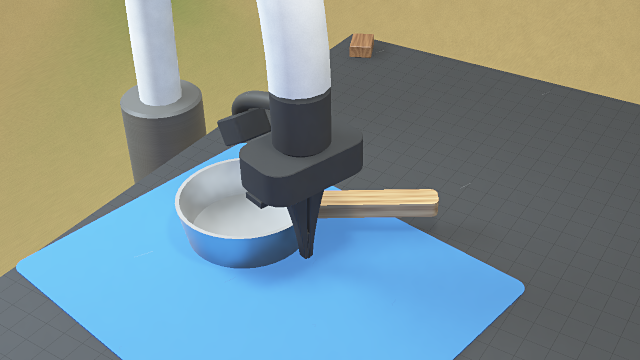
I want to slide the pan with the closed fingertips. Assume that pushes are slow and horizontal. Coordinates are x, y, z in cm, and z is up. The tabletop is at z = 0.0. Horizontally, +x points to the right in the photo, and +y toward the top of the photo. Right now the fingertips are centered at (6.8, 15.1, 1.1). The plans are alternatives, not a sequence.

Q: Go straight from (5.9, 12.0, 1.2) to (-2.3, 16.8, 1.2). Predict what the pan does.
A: It slides, and turns clockwise by about 35° (seen from above).

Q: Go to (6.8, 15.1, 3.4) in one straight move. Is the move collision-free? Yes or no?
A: Yes

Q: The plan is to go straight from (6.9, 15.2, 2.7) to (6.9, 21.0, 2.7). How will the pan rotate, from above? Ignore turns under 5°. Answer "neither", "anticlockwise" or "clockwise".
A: anticlockwise

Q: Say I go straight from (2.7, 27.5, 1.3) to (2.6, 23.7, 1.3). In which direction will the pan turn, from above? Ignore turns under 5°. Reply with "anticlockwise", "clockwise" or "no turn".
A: no turn

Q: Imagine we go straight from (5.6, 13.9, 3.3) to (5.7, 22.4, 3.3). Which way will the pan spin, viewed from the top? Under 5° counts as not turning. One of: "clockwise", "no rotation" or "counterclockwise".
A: counterclockwise

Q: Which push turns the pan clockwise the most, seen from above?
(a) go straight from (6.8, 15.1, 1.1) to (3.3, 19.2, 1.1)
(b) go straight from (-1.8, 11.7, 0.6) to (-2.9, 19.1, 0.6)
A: (b)

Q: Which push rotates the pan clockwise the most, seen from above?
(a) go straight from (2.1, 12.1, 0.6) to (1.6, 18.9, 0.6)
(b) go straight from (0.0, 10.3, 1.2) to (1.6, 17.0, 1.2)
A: (a)

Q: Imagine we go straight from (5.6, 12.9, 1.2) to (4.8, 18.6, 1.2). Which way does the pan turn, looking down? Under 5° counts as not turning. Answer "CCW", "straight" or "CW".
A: CCW

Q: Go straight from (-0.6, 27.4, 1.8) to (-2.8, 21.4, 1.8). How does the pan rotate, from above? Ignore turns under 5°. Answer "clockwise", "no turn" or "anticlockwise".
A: anticlockwise

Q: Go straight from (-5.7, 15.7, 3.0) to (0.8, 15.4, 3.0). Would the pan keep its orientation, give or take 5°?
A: No

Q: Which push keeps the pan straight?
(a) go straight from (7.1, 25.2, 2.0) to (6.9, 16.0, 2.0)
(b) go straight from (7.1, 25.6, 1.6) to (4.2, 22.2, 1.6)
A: (b)

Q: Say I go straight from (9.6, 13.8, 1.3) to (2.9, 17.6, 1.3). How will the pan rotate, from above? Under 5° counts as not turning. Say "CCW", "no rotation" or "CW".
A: CW

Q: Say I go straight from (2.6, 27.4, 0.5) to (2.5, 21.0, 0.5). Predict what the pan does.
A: It slides along with almost no turn.

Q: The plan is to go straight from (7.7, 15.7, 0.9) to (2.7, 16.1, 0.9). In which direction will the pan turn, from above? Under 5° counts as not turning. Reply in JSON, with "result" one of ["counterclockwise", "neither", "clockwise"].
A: {"result": "clockwise"}
